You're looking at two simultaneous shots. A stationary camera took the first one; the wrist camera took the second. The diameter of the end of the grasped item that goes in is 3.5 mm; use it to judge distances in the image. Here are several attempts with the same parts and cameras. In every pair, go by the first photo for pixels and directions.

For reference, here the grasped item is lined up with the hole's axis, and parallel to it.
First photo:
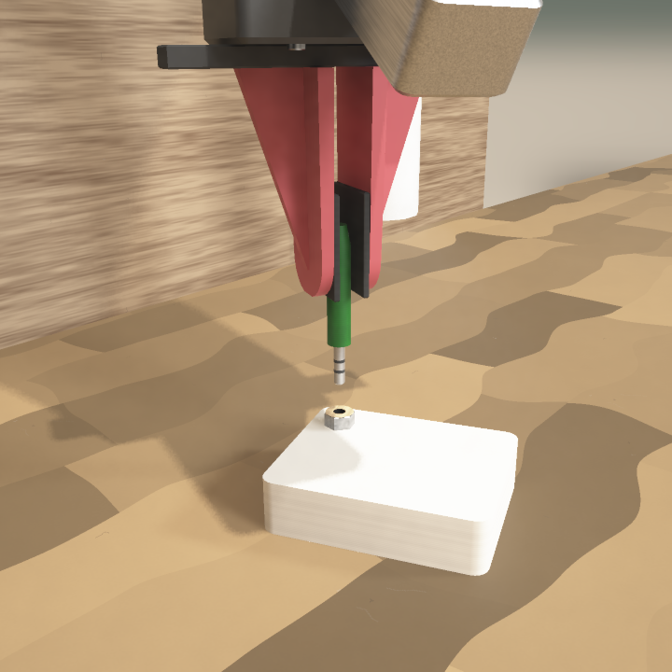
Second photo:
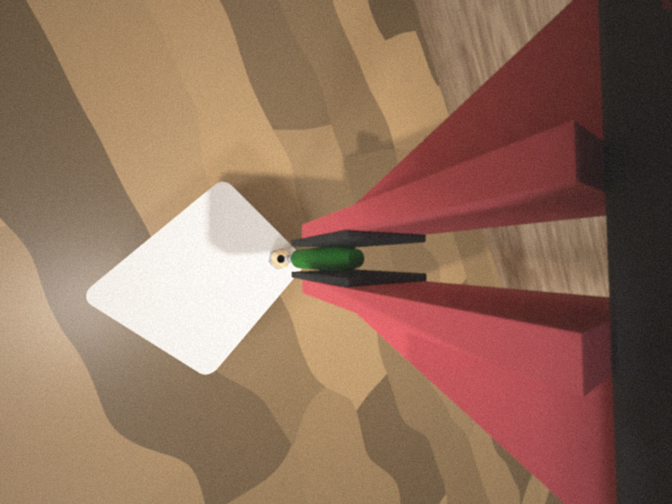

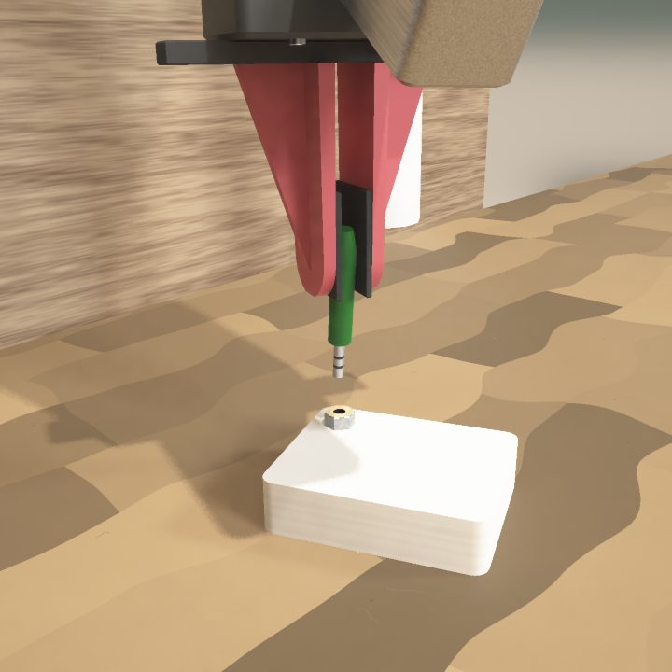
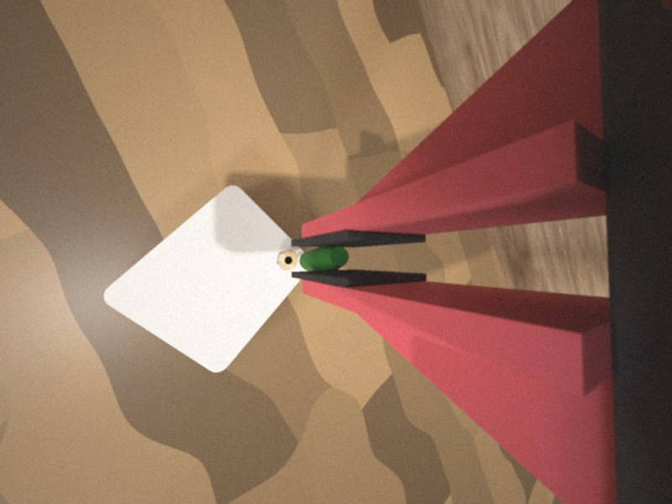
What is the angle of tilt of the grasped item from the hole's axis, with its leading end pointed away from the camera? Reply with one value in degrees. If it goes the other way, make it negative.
11
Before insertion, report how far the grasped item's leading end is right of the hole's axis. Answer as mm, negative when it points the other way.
-0.5
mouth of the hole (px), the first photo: (339, 411)
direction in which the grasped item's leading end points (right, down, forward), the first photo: [-0.04, 0.86, 0.52]

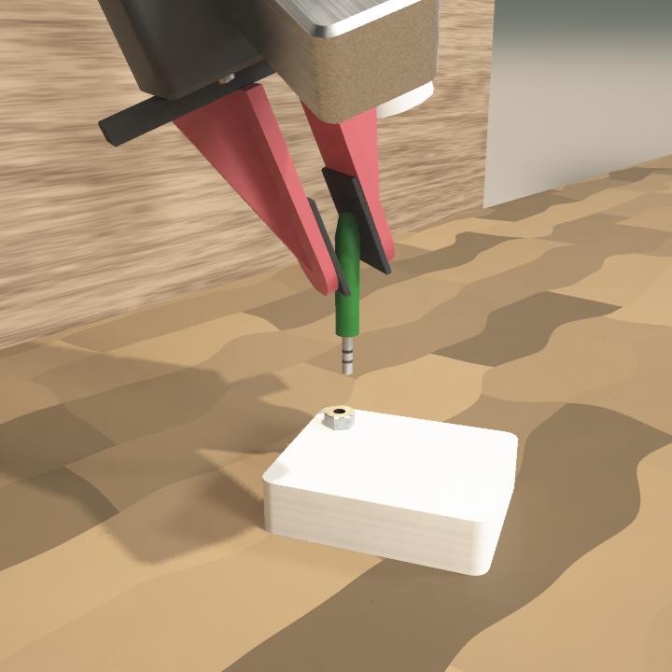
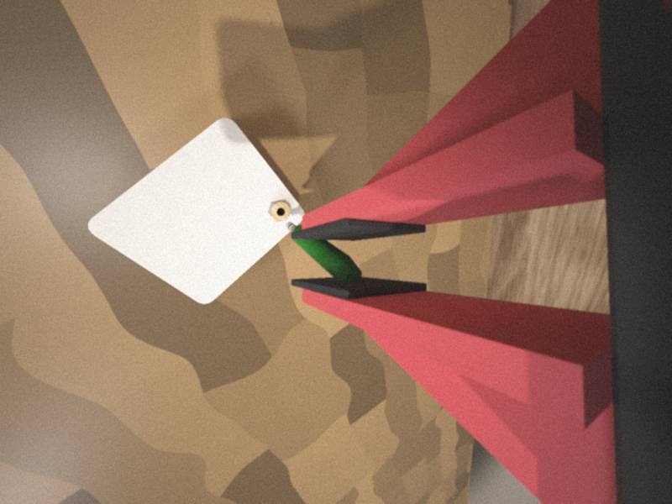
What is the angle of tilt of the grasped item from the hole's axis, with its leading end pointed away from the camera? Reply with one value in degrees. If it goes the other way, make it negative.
0
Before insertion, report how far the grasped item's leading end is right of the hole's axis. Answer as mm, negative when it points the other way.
2.7
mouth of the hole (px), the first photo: (339, 411)
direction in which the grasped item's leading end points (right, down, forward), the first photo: [0.01, 0.94, 0.34]
